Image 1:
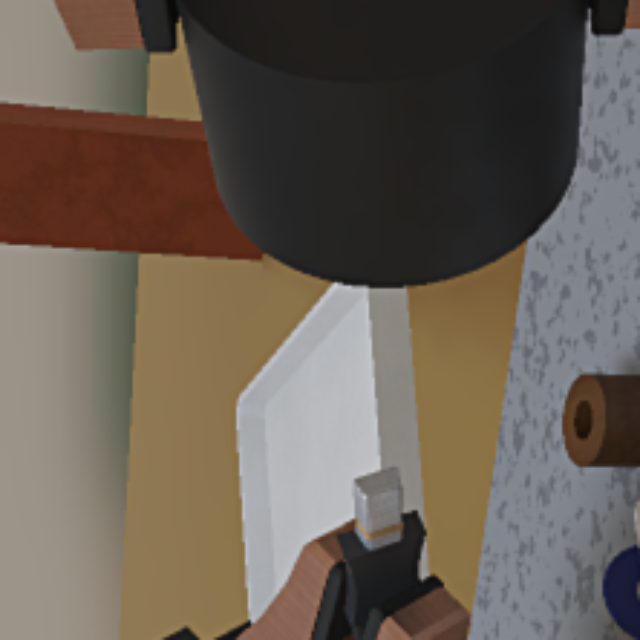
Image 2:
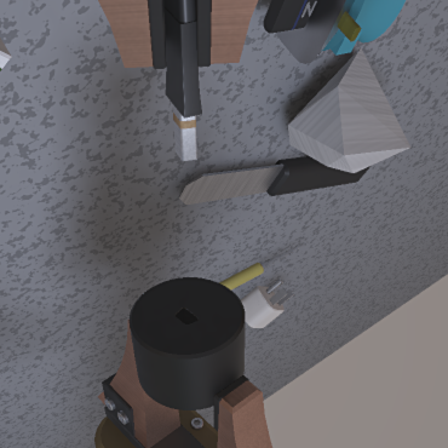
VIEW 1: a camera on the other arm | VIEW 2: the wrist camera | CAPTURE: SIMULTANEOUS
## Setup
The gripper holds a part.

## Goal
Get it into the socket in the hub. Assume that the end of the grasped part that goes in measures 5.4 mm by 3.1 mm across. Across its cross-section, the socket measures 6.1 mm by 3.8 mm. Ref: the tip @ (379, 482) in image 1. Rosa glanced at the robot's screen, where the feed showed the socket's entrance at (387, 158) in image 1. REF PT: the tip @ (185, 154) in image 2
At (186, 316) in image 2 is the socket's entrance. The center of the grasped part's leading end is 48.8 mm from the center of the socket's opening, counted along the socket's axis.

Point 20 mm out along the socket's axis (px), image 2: (181, 256)
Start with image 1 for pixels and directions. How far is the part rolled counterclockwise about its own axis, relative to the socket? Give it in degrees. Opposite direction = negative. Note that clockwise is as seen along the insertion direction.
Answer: -18.5
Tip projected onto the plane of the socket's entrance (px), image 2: (196, 324)
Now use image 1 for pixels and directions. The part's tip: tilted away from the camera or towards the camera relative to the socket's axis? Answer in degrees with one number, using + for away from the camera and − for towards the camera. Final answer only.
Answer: 0.2
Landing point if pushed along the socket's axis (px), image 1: (340, 160)
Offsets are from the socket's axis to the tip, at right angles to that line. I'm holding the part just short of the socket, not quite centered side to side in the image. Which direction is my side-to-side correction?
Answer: Rightward.
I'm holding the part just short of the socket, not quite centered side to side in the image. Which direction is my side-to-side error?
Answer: Leftward.
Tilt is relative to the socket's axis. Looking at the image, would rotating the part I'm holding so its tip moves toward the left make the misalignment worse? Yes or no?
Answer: No
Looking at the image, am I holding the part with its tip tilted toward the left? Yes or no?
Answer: No
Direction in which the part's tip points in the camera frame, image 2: [0.05, 0.68, 0.73]
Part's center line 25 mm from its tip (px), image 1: (384, 592)
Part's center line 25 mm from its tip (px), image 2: (180, 29)
